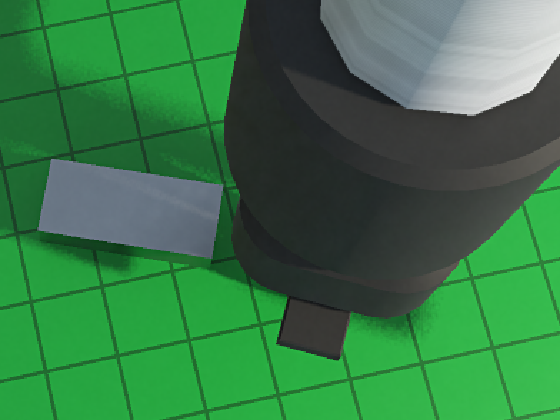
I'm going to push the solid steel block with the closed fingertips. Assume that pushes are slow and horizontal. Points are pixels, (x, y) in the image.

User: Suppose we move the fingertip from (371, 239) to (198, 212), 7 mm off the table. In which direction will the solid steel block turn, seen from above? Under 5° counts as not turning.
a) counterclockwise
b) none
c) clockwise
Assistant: b
